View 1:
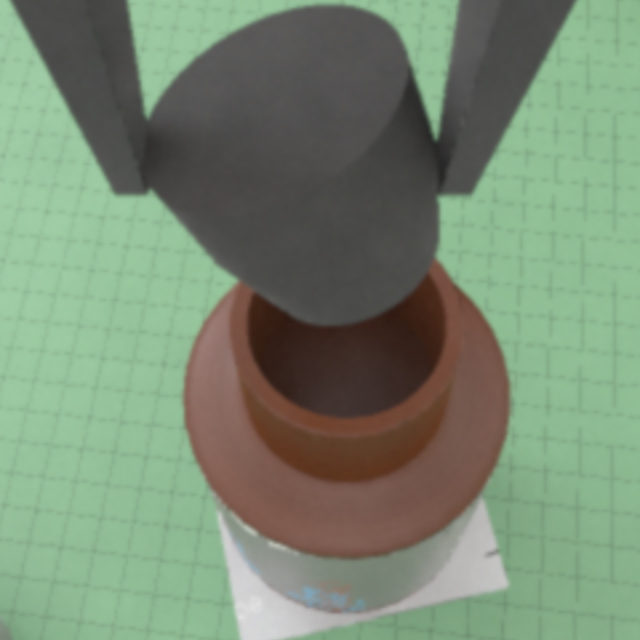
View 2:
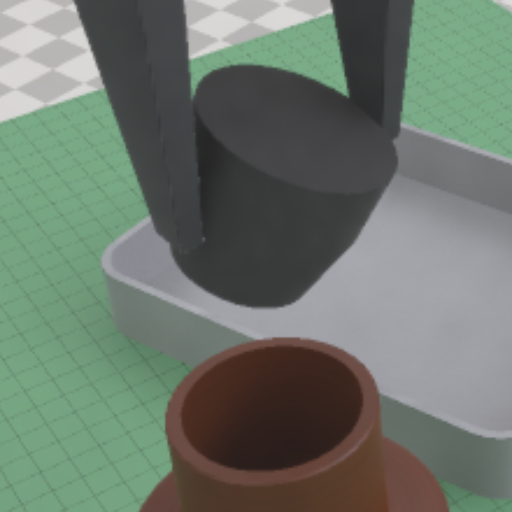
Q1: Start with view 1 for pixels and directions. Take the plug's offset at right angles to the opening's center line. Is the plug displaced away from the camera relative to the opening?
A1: No

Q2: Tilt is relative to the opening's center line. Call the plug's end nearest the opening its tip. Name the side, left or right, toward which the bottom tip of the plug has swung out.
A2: right

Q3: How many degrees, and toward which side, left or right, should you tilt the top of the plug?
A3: 21 degrees, right

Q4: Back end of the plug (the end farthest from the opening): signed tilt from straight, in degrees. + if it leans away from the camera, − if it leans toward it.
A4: 14°

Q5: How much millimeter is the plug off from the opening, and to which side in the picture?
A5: 0.8 mm to the right
